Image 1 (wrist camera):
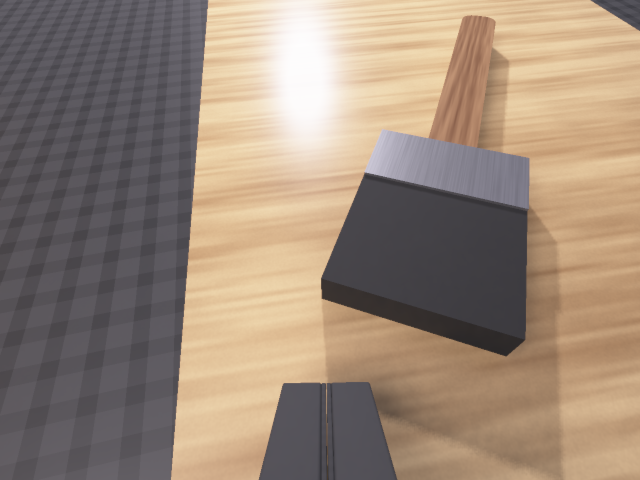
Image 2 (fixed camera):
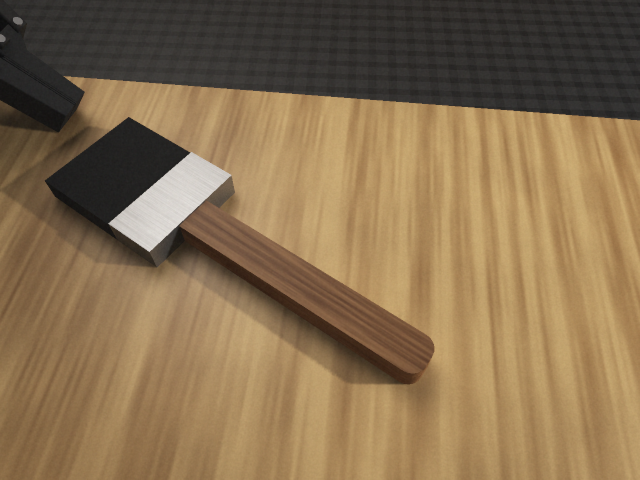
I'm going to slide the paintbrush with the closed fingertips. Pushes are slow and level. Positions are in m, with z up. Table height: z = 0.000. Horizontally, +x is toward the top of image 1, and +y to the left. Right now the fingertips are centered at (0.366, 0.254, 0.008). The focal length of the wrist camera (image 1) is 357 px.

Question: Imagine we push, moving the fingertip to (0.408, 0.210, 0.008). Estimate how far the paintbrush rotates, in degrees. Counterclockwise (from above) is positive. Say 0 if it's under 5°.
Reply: 9

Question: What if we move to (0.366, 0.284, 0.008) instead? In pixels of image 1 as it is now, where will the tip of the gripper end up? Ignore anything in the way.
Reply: (195, 417)
